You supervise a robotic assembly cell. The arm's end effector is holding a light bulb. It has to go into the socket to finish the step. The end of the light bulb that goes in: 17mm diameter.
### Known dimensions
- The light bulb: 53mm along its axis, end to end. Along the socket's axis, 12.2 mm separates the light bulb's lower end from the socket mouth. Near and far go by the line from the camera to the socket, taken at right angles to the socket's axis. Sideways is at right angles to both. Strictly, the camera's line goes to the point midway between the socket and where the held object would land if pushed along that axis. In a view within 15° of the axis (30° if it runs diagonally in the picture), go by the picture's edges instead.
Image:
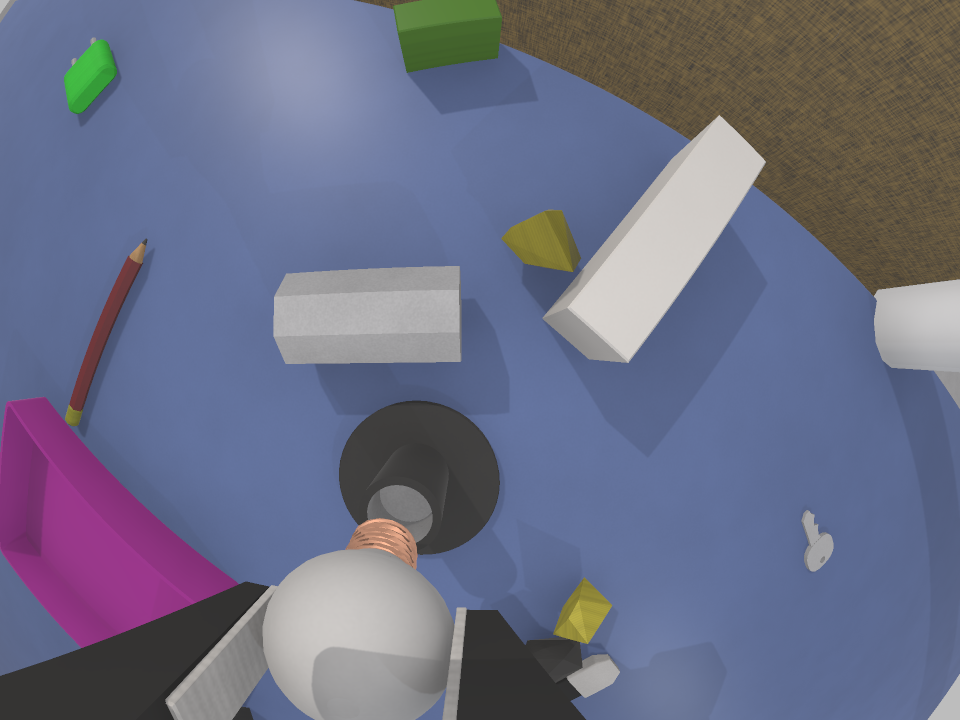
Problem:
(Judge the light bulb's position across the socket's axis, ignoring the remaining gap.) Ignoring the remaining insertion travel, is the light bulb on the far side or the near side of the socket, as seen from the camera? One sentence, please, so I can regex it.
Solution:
It is on the far side.
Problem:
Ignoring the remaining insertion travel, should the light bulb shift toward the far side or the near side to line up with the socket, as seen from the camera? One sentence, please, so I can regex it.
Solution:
It should shift toward the near side.
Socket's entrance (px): x=399, y=516
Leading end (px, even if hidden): x=383, y=547
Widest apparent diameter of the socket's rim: 66 px
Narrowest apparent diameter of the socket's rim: 58 px
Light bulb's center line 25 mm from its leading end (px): x=369, y=603
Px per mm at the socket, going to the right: 3.7
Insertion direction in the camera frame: [-0.02, -0.03, 1.00]
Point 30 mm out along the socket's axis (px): x=377, y=570
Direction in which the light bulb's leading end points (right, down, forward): [-0.09, -0.03, 1.00]
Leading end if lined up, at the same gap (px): x=391, y=534
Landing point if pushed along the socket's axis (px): x=392, y=527
